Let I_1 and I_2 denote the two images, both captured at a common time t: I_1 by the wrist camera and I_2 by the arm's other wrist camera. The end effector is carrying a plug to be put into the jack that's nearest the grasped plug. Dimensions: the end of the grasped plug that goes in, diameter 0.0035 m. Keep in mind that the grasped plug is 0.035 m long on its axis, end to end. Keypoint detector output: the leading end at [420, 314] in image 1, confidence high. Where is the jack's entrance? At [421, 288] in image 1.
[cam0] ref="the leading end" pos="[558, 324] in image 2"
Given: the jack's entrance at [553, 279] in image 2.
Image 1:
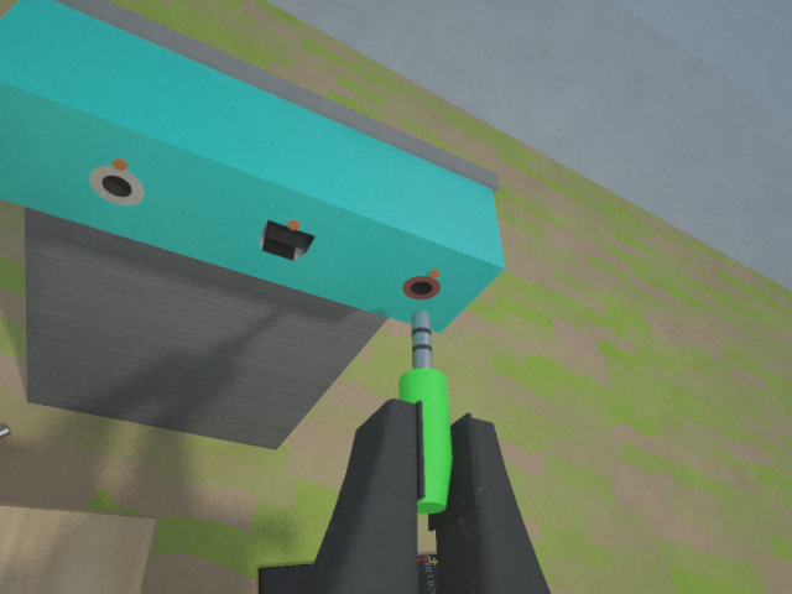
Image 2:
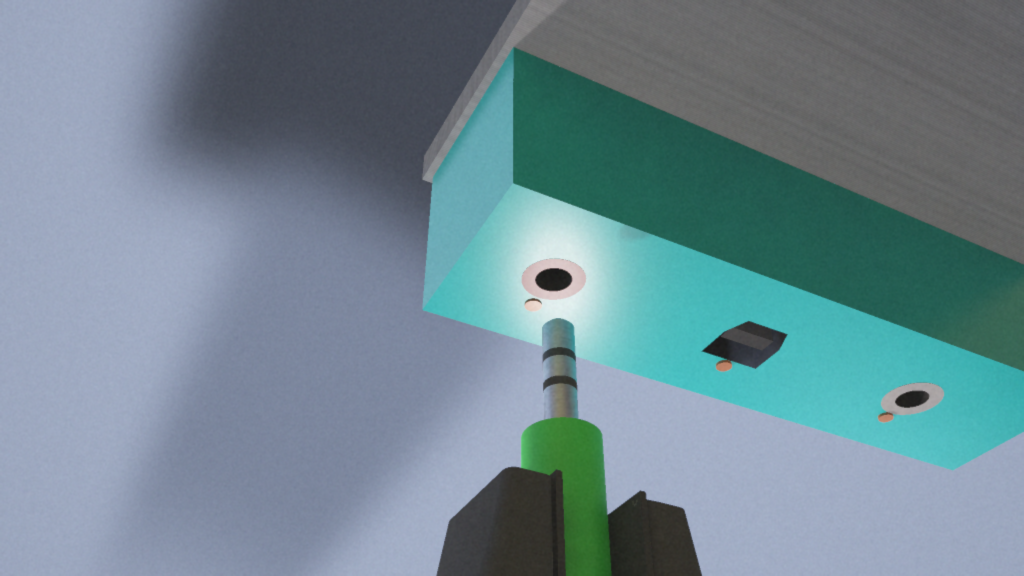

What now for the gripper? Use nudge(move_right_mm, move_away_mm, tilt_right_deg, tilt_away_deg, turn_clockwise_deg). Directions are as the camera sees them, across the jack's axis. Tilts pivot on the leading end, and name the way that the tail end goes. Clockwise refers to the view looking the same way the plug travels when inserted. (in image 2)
nudge(-0.3, -0.1, 0, 0, 0)
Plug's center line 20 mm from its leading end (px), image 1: [424, 413]
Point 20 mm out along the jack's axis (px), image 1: [424, 379]
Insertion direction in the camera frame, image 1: [0.00, -0.78, 0.62]
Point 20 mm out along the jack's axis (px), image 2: [558, 435]
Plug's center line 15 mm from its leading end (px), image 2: [562, 447]
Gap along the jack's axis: 6.3 mm
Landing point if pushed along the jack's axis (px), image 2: [556, 279]
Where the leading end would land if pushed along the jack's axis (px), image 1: [419, 287]
